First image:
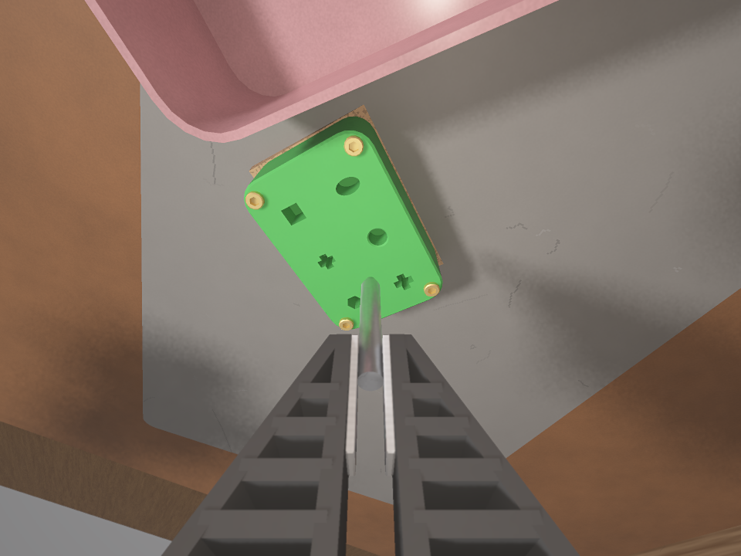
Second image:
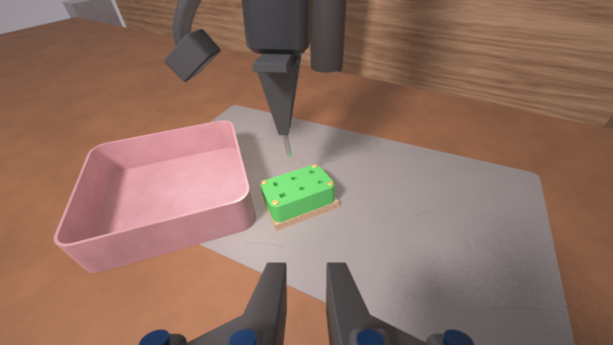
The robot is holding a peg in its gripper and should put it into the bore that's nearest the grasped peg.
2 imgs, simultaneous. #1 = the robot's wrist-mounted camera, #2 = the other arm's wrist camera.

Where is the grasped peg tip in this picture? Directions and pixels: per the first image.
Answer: (370, 281)
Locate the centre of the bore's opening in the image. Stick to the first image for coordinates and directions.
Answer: (377, 237)
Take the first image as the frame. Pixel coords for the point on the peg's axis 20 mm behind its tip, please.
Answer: (370, 321)
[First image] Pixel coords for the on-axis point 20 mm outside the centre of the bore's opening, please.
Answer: (378, 267)
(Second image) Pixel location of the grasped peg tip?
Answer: (289, 156)
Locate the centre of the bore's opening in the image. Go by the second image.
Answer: (294, 177)
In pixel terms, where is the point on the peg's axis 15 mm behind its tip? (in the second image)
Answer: (287, 144)
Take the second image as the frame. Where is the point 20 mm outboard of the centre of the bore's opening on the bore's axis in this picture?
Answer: (292, 163)
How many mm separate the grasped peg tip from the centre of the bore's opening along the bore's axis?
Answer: 30 mm
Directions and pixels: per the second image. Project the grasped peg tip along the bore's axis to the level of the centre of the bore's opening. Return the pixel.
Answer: (293, 179)
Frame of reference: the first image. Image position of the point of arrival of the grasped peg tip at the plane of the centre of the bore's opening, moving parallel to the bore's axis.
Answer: (371, 235)
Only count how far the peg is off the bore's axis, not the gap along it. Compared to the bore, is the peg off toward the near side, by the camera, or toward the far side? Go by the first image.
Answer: Toward the near side, 1 mm.
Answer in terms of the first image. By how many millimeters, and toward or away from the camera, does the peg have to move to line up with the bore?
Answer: 1 mm away from the camera.
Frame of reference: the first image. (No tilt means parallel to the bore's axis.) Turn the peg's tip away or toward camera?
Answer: toward
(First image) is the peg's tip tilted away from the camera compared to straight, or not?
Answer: yes
